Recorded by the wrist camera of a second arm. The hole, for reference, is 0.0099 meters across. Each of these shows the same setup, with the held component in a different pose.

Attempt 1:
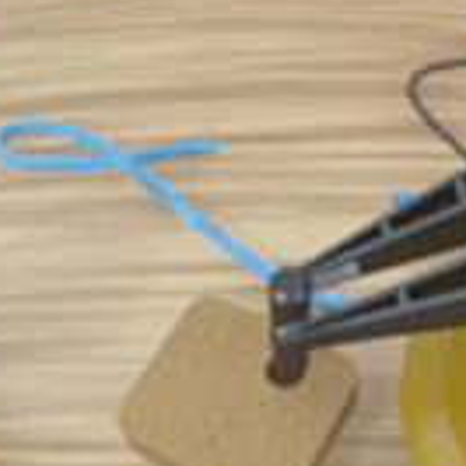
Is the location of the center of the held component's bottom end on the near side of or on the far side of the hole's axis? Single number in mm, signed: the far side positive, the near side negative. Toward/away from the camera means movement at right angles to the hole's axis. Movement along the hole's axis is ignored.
-1
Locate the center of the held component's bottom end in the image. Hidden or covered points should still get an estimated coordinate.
(290, 363)

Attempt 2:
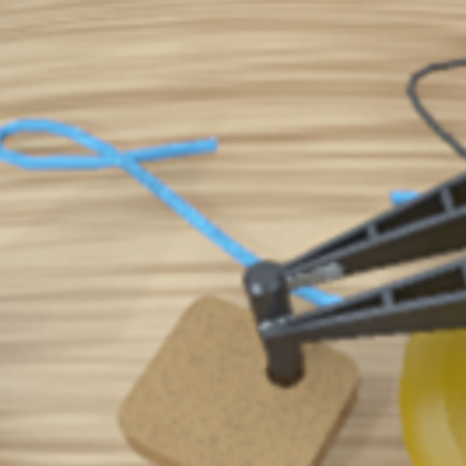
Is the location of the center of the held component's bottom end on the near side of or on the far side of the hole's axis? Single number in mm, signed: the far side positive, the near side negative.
+1
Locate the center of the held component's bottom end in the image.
(286, 361)

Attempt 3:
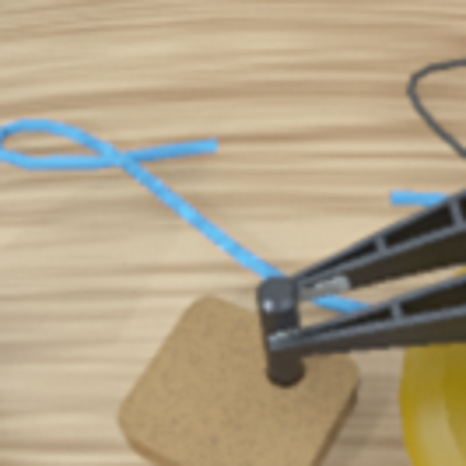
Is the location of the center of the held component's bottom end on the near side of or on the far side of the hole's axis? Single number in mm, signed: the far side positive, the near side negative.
0
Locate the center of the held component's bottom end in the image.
(285, 368)

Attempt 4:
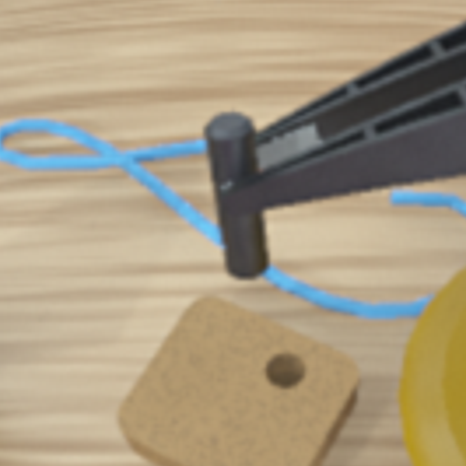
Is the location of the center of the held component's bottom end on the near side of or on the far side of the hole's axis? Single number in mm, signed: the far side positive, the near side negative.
+1
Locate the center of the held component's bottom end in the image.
(248, 270)

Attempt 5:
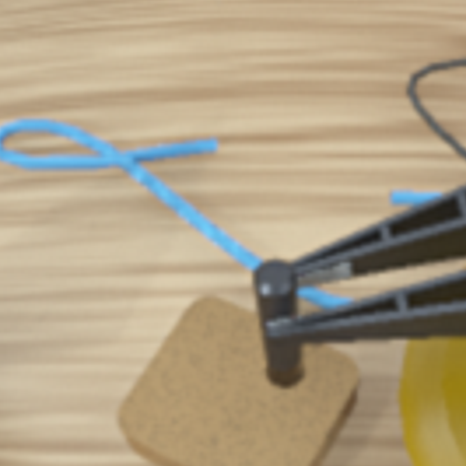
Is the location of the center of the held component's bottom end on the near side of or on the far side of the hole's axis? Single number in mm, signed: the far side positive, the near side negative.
0
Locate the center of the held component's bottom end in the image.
(284, 356)

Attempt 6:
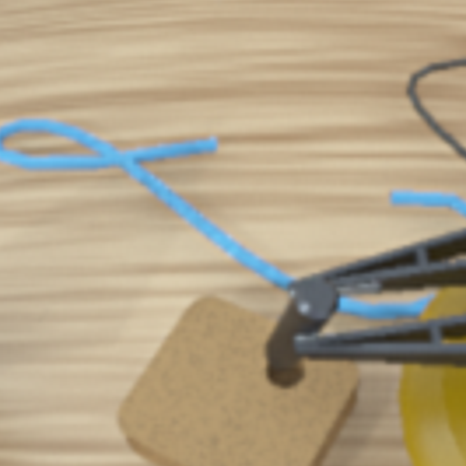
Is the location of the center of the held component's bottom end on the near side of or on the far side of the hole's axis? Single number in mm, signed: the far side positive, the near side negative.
-1
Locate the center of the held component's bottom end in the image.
(282, 353)

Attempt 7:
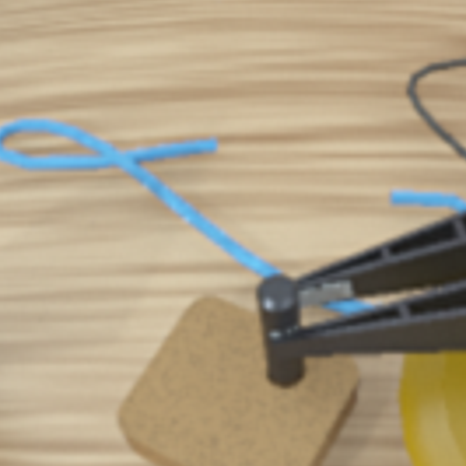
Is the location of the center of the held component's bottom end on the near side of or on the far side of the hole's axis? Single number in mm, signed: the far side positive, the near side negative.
0
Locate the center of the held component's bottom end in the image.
(285, 367)

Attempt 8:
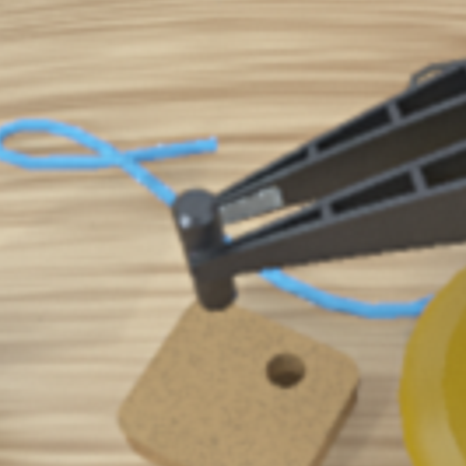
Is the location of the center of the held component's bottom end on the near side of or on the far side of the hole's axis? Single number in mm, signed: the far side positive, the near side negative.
+7
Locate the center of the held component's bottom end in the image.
(217, 297)
